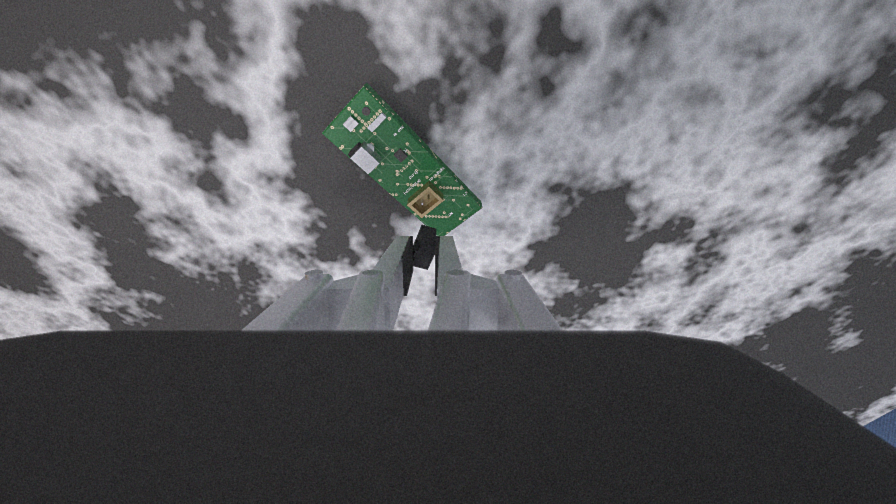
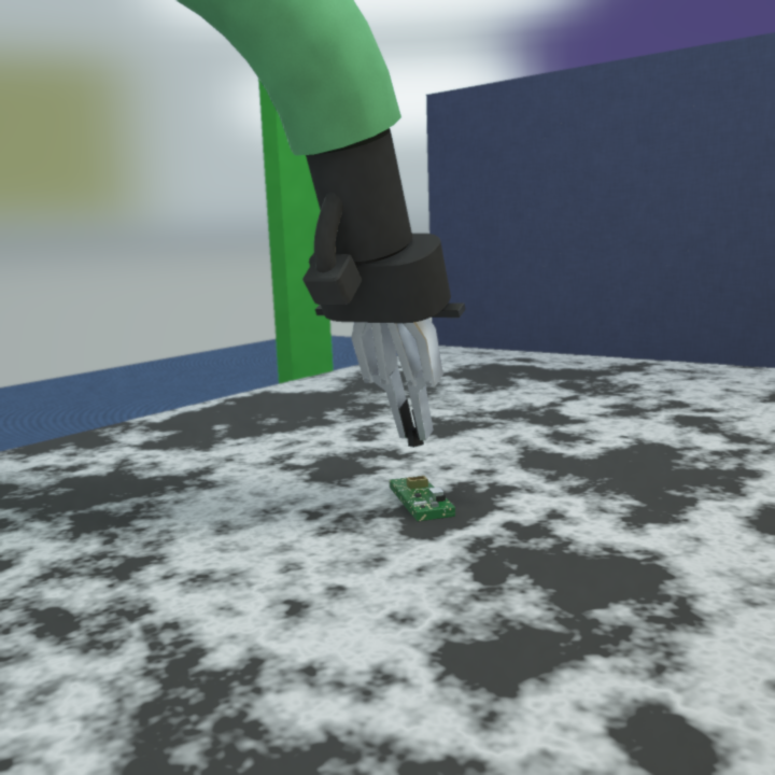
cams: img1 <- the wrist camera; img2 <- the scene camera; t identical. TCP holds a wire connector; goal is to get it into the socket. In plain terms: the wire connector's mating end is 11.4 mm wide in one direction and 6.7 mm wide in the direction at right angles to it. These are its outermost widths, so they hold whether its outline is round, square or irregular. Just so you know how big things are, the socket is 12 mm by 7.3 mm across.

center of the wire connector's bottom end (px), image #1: [424, 235]
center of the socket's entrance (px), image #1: [425, 202]
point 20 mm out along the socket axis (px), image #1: [423, 225]
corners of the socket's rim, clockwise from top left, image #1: [411, 205], [428, 190], [438, 200], [421, 214]
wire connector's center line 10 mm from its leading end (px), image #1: [424, 250]
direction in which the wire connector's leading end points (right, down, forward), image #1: [-0.03, -0.64, 0.77]
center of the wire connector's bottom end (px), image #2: [415, 445]
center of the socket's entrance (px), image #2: [417, 478]
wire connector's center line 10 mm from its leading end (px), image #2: [415, 433]
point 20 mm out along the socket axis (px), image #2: [416, 454]
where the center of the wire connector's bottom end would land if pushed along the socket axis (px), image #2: [416, 477]
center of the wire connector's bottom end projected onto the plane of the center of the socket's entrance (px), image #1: [427, 205]
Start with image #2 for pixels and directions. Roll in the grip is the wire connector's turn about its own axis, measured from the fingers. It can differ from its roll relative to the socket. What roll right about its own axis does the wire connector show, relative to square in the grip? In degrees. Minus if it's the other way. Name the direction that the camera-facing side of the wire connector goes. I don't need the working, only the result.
-21
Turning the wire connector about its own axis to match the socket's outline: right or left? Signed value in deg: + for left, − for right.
27
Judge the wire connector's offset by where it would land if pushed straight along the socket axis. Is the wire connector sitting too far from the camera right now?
Yes
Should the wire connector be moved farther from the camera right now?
No
